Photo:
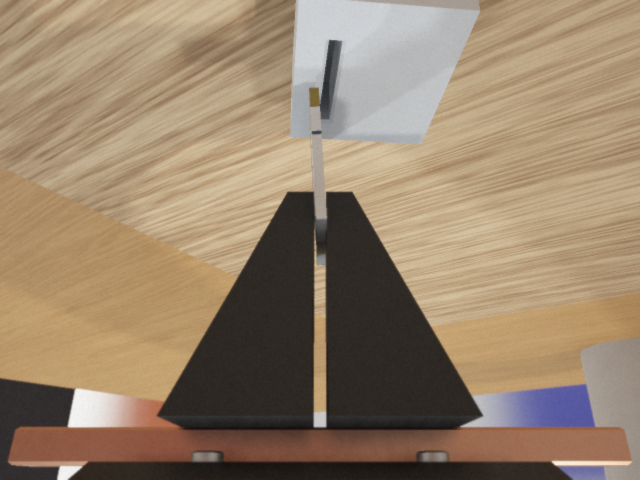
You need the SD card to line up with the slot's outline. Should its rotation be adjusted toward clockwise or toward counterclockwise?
It should be adjusted toward clockwise.

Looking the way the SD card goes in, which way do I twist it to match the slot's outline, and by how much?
Clockwise, 5°

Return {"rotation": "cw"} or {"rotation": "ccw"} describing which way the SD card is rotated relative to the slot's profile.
{"rotation": "ccw"}

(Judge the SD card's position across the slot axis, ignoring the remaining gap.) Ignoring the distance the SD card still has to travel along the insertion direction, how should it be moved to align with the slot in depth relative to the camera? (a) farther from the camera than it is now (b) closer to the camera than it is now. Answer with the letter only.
b

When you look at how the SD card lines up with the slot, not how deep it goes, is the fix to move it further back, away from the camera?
No

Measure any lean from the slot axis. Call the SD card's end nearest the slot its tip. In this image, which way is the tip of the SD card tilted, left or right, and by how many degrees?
Left, 3 degrees

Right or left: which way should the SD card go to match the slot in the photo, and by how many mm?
Right, 3.4 mm

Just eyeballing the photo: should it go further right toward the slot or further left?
It should go further right.

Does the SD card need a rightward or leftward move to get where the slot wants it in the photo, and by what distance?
Rightward, 3.4 mm
